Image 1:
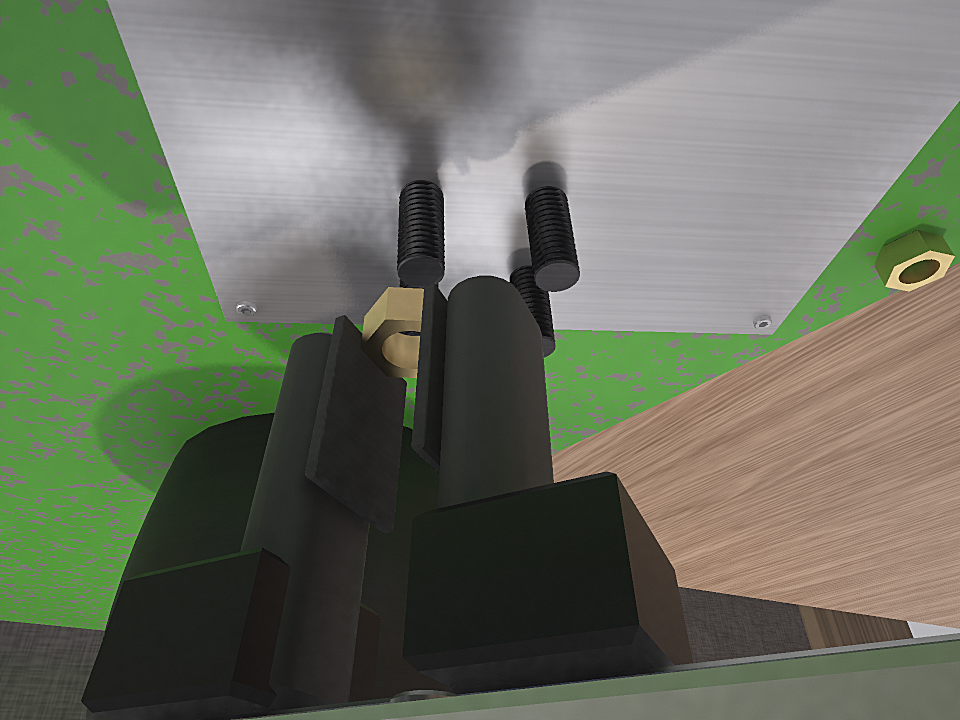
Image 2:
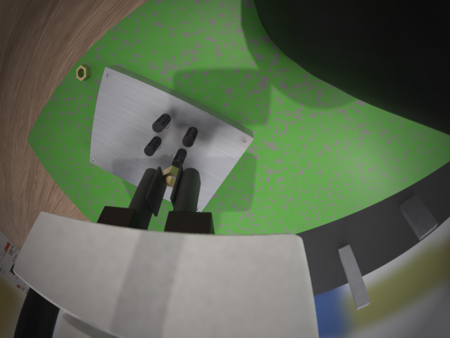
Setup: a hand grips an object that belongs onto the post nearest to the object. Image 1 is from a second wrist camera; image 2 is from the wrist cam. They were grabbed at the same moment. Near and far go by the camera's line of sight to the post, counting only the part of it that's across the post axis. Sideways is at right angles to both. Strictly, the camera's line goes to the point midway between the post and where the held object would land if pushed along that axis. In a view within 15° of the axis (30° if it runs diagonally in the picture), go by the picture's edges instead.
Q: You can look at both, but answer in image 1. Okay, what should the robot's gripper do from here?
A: Tilt the object's tail end 6° to the far side, pivoting on its leading end. Move the object 1.1 mm right. Then slide it straight on.
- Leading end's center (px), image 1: [413, 317]
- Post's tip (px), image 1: [421, 273]
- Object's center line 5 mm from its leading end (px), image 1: [411, 341]
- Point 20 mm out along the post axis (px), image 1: [420, 376]
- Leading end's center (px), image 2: [174, 173]
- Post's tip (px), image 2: [176, 165]
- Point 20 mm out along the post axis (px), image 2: [169, 182]
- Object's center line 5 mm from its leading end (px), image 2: [172, 178]
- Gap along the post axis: 9.3 mm
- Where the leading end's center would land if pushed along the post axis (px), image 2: [177, 166]
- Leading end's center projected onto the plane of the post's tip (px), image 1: [414, 271]
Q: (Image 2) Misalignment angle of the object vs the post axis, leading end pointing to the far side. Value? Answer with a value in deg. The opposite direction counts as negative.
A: -6
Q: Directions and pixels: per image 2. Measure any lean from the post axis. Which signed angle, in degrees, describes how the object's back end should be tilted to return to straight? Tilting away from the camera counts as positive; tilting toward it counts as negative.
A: -6°
